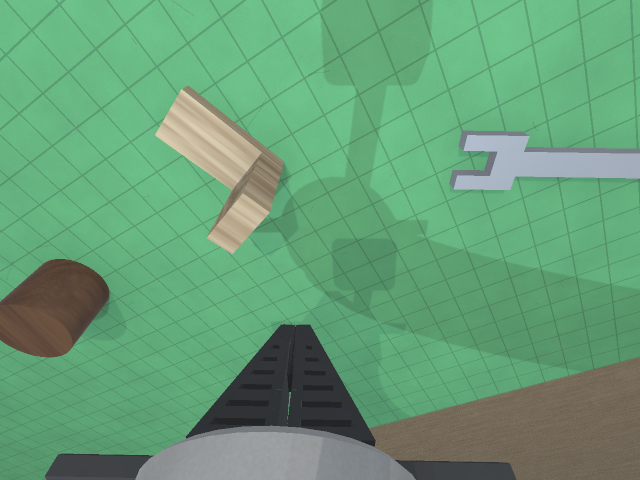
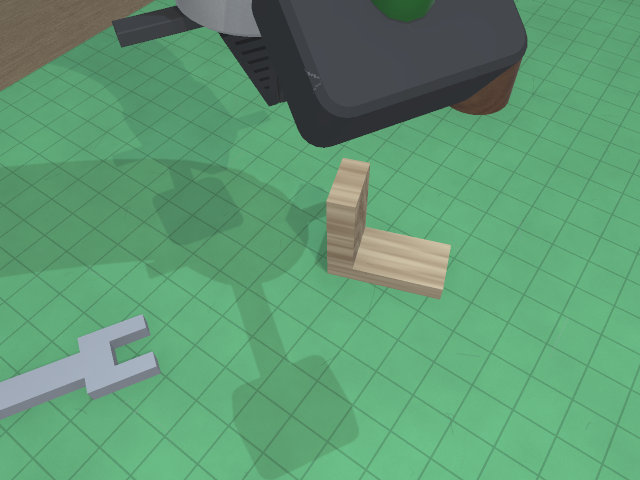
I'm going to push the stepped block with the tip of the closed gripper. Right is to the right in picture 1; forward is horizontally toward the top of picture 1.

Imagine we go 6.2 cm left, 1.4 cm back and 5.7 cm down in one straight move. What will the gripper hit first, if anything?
Nothing
